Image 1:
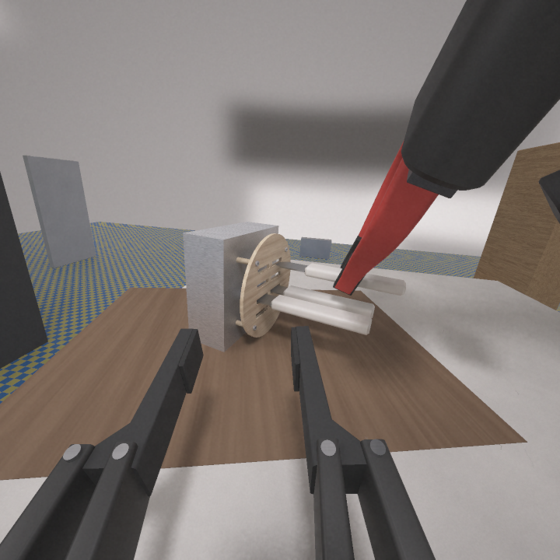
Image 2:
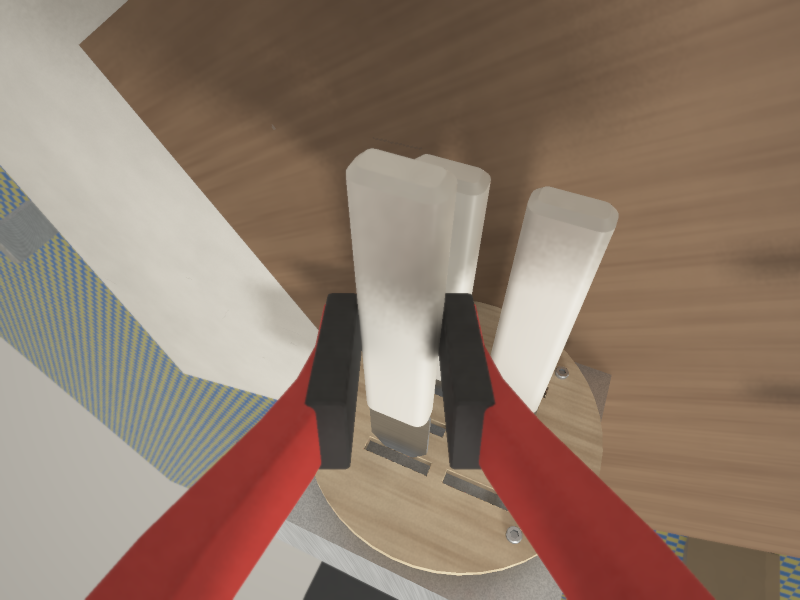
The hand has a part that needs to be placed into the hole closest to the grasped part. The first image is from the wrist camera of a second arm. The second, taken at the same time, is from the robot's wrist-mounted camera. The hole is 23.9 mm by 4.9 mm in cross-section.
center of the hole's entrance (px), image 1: [277, 261]
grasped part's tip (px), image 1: [277, 263]
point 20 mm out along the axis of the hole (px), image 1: [294, 265]
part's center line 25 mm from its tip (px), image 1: [299, 267]
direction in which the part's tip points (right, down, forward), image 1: [-0.90, -0.20, 0.39]
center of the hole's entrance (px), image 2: [397, 455]
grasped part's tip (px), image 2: [399, 451]
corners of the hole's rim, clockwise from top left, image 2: [369, 436], [431, 462], [426, 475], [363, 448]
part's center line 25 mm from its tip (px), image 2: [399, 418]
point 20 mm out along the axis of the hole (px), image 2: [397, 430]
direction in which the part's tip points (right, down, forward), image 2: [0.00, 0.63, 0.78]
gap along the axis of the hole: 1 mm
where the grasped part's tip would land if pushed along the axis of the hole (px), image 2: [399, 451]
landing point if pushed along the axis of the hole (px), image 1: [276, 263]
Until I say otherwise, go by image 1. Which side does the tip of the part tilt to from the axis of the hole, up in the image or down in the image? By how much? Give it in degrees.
0°
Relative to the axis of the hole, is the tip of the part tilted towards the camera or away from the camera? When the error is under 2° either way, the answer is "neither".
neither
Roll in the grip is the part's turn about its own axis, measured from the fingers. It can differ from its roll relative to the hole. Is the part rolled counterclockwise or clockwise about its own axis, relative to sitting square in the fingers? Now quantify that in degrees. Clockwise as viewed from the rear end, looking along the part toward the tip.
24° clockwise
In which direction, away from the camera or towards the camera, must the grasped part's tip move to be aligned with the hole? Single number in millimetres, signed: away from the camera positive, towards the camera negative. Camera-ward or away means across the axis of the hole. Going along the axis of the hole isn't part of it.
0
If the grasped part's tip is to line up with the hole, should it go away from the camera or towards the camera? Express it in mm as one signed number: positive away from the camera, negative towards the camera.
0
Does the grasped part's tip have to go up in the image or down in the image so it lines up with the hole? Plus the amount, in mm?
1 mm up
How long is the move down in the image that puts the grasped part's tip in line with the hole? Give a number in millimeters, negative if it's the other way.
-1
